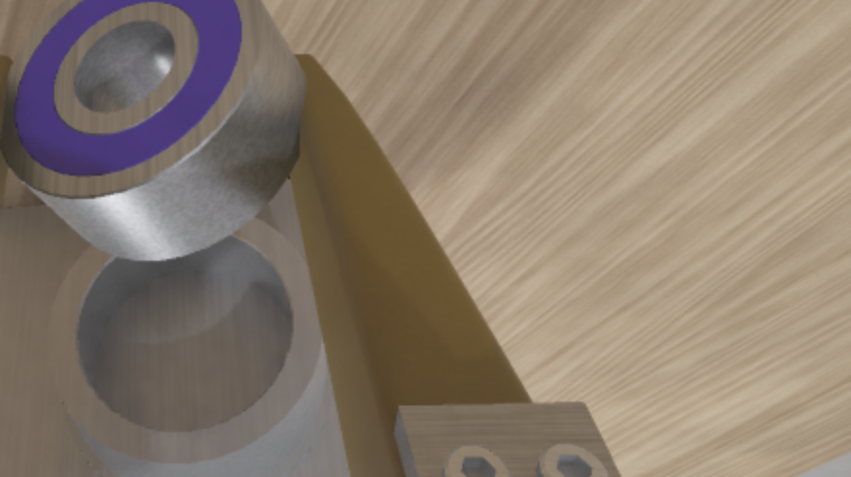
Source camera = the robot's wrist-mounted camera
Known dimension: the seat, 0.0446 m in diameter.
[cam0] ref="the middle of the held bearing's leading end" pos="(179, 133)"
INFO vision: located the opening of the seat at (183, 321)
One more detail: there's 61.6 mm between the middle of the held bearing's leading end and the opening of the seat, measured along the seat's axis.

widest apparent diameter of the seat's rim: 217 px
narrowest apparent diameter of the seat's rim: 197 px
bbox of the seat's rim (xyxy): [77, 227, 291, 429]
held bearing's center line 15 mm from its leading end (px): (135, 79)
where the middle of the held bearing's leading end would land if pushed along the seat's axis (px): (222, 315)
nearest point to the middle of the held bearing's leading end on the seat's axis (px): (129, 141)
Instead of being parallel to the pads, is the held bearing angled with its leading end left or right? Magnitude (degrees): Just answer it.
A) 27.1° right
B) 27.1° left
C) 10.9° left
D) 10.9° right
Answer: A
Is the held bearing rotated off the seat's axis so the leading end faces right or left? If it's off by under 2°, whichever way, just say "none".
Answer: right
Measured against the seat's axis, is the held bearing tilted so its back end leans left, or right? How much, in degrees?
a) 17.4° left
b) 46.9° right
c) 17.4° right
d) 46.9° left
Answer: a
